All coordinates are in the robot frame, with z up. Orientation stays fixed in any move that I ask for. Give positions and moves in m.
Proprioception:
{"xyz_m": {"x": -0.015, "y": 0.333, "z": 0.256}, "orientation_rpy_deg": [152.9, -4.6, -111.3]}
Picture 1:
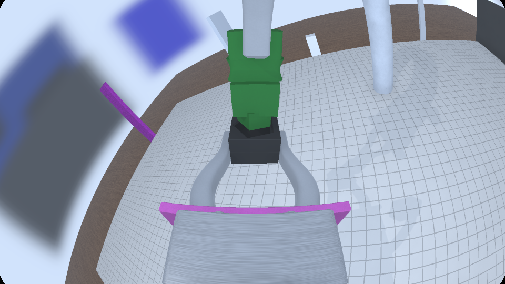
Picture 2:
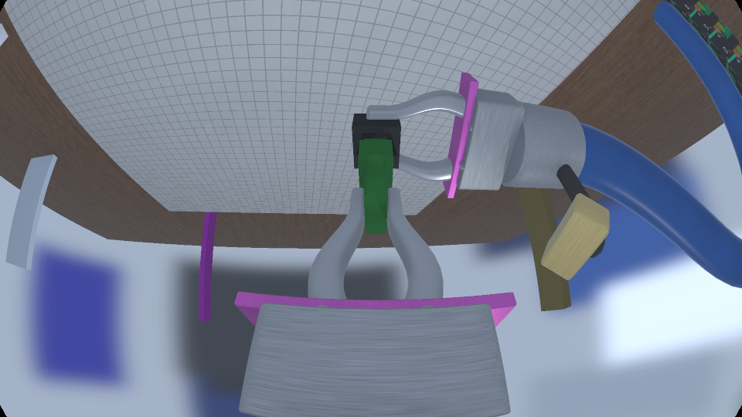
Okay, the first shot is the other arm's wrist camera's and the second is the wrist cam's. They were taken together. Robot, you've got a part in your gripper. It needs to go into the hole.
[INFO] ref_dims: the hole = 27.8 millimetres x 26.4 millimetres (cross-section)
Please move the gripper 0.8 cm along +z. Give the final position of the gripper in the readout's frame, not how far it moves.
{"x": -0.015, "y": 0.333, "z": 0.264}
